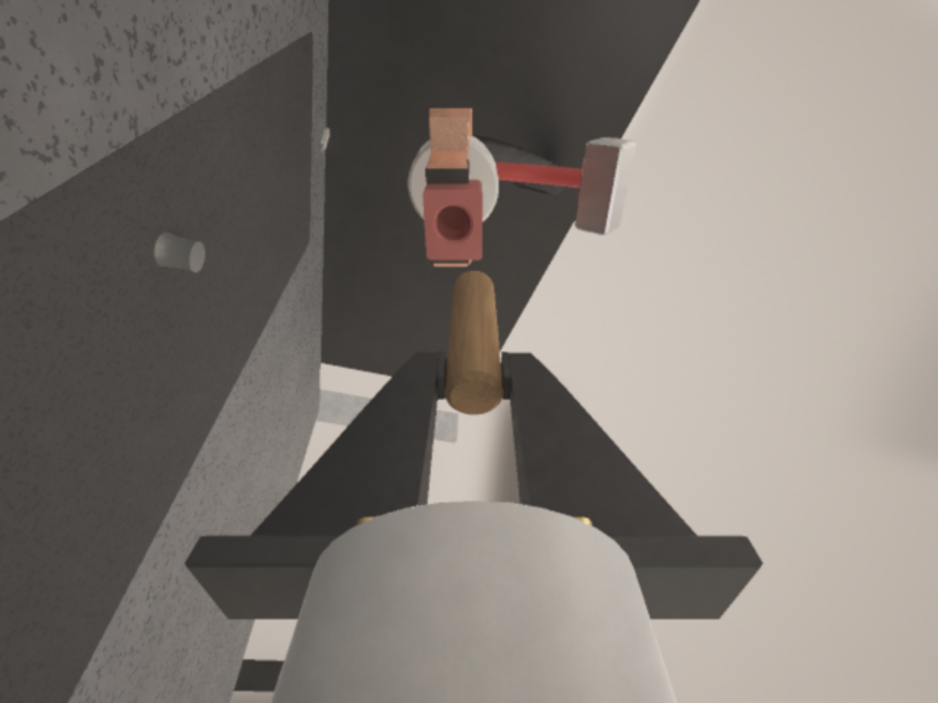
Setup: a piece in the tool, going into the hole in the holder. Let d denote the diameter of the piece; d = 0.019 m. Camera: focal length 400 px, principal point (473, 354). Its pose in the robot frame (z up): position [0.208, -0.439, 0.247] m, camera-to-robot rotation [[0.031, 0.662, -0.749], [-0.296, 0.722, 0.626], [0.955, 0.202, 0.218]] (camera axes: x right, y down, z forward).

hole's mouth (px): (453, 224)
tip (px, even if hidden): (473, 287)
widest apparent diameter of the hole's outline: 36 px
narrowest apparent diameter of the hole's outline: 34 px
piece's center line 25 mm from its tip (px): (473, 313)
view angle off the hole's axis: 17.2 degrees
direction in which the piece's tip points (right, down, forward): [0.00, -0.58, 0.82]
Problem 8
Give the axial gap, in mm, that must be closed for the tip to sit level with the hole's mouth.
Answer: Hard to tell from this far: about 54 to 80 mm. A closer look would help.
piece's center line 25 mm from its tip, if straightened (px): (473, 313)
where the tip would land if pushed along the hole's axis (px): (473, 241)
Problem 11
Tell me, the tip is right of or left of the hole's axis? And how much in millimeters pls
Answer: 13.1 mm right
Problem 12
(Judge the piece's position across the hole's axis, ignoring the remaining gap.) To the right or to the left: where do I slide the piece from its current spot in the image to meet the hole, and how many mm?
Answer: To the left, 13.1 mm
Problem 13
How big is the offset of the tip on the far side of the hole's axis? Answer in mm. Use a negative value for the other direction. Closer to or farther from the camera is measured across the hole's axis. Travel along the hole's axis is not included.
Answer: 9.6
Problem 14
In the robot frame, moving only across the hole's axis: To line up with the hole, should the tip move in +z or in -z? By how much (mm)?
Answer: 14.8 mm -z
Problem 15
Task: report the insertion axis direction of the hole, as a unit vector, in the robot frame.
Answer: [-0.99, 0.10, 0.06]
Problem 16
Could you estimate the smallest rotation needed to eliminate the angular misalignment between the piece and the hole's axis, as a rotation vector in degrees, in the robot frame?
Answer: [0, 0, 0]
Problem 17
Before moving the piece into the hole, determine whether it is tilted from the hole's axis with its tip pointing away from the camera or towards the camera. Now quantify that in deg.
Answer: 0.4 degrees towards
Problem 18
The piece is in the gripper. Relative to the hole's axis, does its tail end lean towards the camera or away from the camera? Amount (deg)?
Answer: 0.4 degrees away
